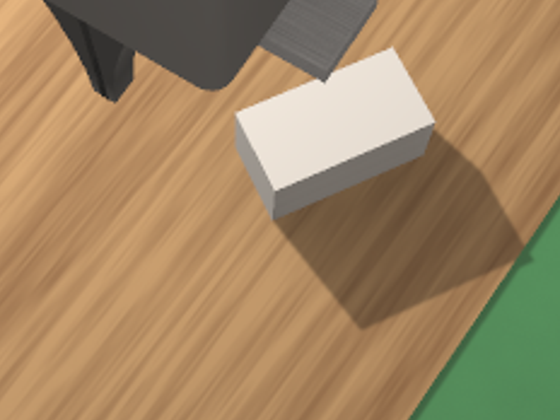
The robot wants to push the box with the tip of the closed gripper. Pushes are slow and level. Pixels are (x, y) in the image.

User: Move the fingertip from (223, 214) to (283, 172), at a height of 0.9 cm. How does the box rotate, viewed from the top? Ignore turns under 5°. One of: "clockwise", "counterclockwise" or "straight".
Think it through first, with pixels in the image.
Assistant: In the image, it goes mostly right.
The center of mass is at (332, 134). Projected to the push's height, it's at (330, 141).
The push's line passes through the center of mass.
Pushing right, through the center of mass, slides it with almost no turn.
Answer: straight
